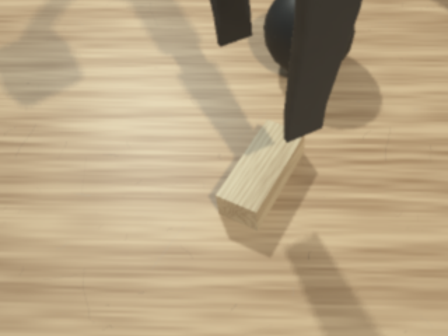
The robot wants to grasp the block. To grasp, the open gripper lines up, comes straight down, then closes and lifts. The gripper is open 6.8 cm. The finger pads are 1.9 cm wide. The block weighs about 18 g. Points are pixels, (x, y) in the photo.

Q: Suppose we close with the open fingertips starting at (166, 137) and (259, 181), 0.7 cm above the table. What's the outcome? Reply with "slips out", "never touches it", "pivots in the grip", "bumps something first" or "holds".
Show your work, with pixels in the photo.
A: Way in: a finger hits the block at (255, 183).
Answer: bumps something first
